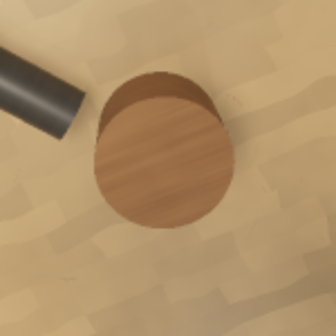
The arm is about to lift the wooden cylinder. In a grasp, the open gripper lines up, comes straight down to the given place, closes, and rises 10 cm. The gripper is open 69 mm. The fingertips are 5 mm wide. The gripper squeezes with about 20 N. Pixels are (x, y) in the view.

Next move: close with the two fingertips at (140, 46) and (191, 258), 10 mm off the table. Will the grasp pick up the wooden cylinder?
Yes
